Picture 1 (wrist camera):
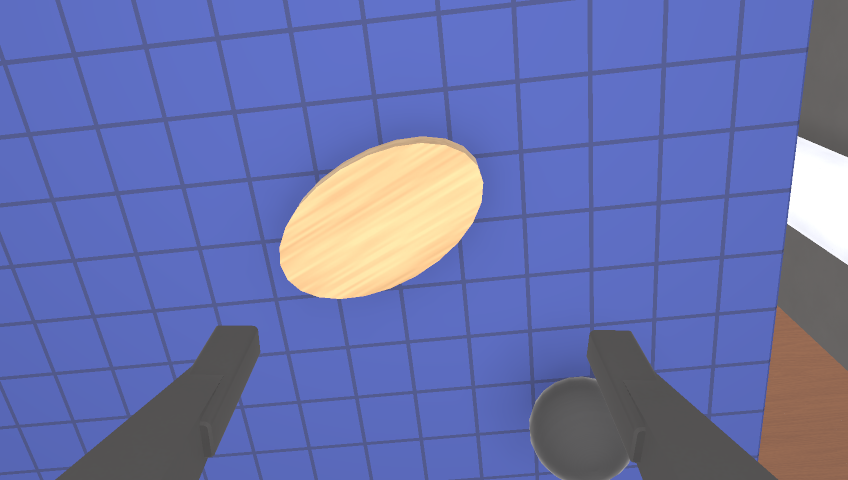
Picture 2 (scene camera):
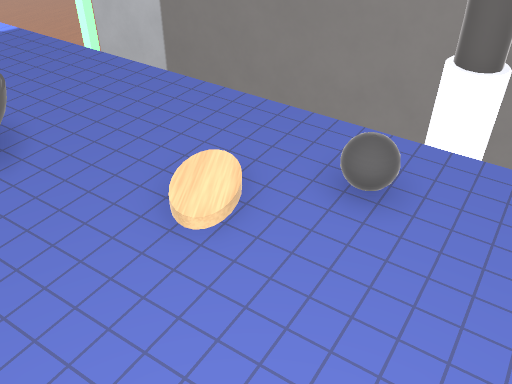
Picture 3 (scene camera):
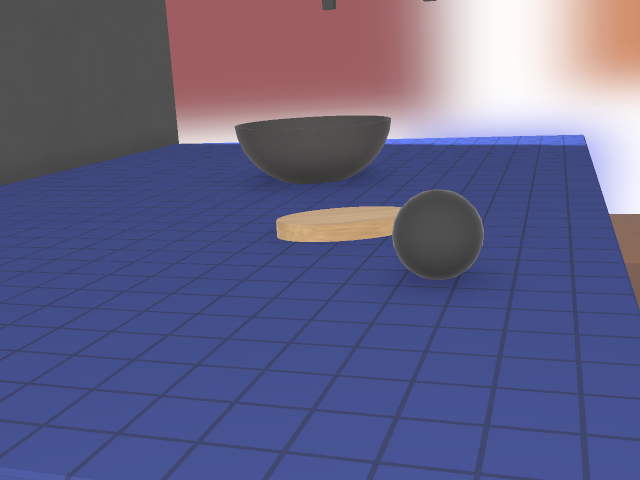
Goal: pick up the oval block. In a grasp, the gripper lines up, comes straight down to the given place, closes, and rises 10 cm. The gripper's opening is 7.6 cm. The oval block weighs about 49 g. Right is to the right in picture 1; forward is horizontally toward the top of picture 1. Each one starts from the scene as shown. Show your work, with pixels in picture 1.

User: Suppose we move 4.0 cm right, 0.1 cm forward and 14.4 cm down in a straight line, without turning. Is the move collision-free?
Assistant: Path of the gripper's tip: (423, 342) to (516, 166)
Height above the table: 18.0 cm to 3.6 cm
Nothing is in the way.
Answer: Yes.

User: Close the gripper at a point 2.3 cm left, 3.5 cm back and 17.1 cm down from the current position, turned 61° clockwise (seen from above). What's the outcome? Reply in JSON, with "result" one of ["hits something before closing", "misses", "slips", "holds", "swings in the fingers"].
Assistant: Open fingertips: (340, 156) and (415, 280)
Their height above the table: 0.9 cm
Way in: clear.
The fingers overlap it by 0.5 cm from their tips.
Width at the pads: 6.6 cm
Once gripped, the pads press on it head-on.
Weight: about 49 g
Center of mass: (379, 220), 0.1 cm horizontally from the middle of where it's gripped
The pads can hold that.
Answer: {"result": "holds"}

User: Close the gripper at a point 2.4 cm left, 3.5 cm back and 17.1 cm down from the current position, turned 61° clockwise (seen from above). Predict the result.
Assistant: Open fingertips: (338, 155) and (415, 279)
Their height above the table: 0.9 cm
Way in: clear.
The fingers overlap it by 0.5 cm from their tips.
Width at the pads: 6.6 cm
Once gripped, the pads press on it head-on.
Weight: about 49 g
Center of mass: (379, 220), 0.1 cm horizontally from the middle of where it's gripped
The pads can hold that.
Answer: It's held firmly, and lifts cleanly.
